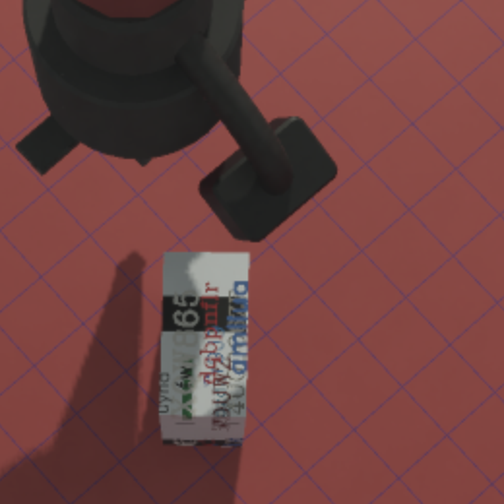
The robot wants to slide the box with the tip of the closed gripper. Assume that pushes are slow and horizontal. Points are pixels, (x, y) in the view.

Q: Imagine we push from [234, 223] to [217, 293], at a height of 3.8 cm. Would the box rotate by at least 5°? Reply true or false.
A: false
